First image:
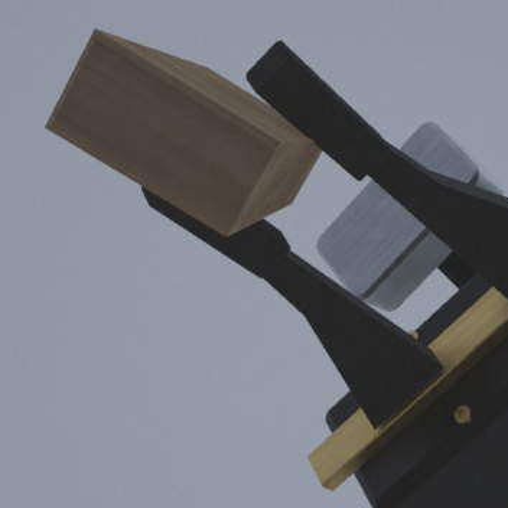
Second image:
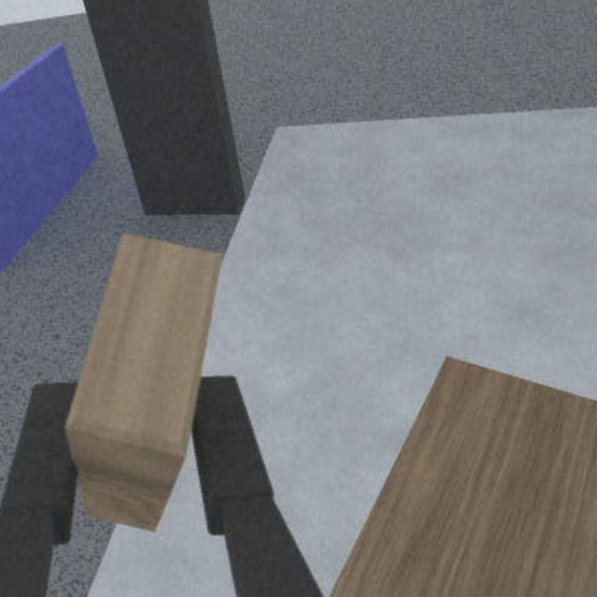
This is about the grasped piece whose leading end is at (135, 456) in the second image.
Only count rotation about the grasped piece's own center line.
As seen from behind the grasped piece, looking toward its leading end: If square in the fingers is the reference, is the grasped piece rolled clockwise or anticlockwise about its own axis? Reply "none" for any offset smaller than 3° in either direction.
Clockwise
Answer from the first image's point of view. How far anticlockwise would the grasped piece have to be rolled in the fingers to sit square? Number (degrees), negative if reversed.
-15
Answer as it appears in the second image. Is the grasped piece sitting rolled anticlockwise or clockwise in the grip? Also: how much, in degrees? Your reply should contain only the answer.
15° clockwise
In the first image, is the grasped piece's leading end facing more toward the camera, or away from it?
Toward
